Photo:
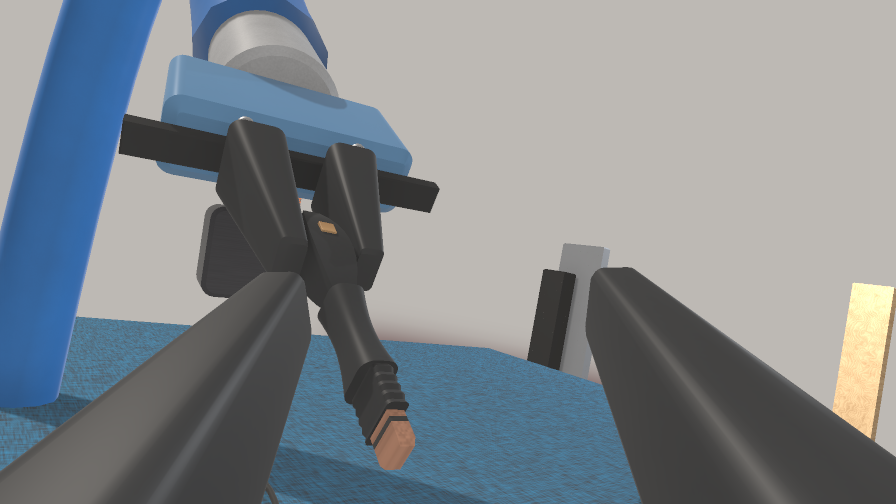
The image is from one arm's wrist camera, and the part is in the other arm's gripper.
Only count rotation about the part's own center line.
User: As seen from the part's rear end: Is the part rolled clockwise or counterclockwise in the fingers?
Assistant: Counterclockwise
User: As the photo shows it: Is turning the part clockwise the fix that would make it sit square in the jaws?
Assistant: No
